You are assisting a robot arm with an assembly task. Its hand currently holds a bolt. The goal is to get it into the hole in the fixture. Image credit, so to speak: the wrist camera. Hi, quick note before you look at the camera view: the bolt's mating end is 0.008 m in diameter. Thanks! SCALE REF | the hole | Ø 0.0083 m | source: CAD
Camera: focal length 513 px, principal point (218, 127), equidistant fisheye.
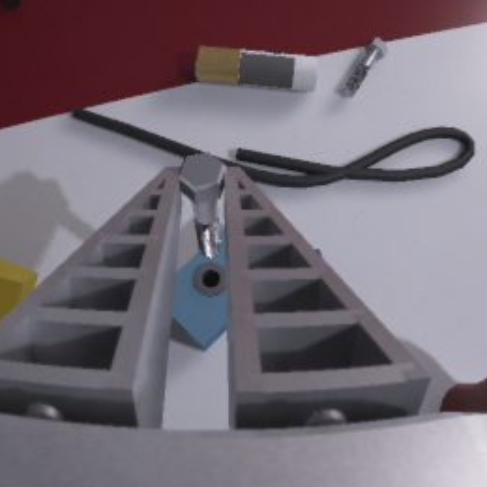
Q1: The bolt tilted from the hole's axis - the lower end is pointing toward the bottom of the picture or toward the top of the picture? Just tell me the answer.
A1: Down
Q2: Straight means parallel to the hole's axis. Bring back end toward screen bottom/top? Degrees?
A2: Toward screen bottom, 12°
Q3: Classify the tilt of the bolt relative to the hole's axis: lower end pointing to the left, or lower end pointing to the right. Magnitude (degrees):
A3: Right, 2°
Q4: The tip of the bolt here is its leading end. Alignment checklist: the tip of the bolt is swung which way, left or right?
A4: right
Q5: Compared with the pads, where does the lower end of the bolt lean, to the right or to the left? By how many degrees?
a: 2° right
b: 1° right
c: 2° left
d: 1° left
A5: a
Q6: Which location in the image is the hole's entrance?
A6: (210, 278)
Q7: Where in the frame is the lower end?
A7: (209, 248)
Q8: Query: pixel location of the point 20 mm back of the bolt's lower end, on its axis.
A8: (206, 219)
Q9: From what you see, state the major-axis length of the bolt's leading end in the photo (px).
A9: 22 px
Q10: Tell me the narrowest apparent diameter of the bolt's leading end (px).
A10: 19 px
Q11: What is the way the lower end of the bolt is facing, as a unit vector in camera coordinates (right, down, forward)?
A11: [0.04, 0.67, 0.74]
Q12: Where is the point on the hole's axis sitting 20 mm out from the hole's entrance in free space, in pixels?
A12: (210, 267)
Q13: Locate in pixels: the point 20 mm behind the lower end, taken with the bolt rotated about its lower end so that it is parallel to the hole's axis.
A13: (208, 230)
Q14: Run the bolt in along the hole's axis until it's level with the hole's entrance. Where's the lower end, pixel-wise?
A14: (210, 278)
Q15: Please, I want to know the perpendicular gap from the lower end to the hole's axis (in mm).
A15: 0.1 mm
